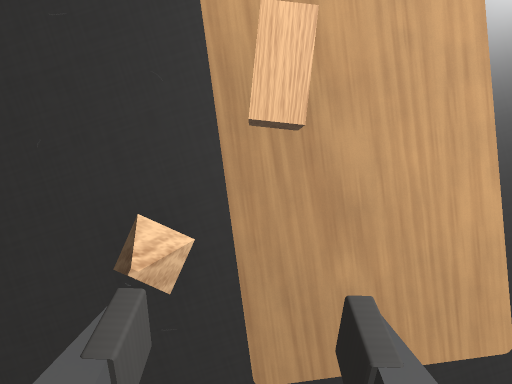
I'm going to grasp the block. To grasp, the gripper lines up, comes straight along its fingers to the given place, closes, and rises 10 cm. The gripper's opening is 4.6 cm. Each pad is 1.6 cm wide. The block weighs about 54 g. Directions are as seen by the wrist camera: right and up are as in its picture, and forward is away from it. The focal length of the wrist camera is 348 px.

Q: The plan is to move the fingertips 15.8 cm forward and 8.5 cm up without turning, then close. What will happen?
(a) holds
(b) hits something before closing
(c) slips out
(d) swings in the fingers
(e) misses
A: b

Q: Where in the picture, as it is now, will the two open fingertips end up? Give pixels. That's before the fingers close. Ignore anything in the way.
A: [219, 114] and [285, 116]

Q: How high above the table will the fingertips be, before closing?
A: 1.1 cm
